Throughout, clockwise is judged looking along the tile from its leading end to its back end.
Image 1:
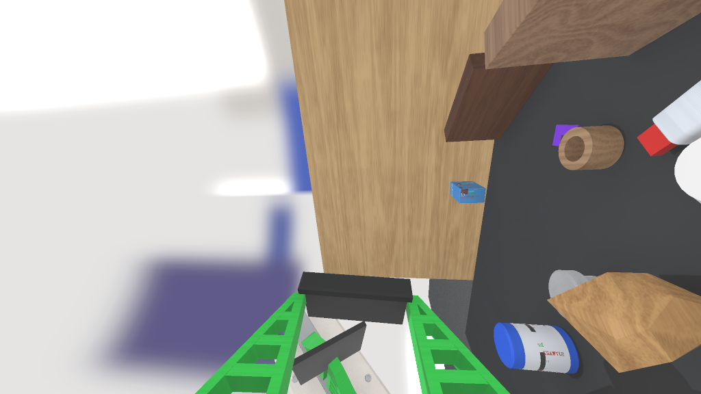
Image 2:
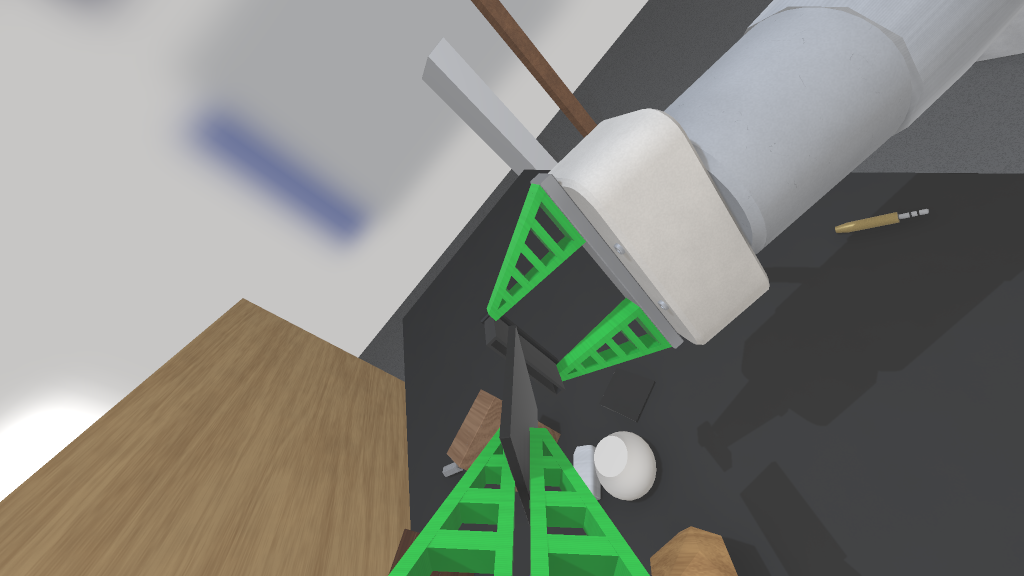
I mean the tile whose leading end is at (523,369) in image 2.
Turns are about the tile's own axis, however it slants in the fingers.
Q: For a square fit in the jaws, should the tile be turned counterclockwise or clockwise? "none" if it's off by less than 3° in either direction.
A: Counterclockwise

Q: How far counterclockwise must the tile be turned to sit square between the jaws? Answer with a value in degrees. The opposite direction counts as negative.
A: 12
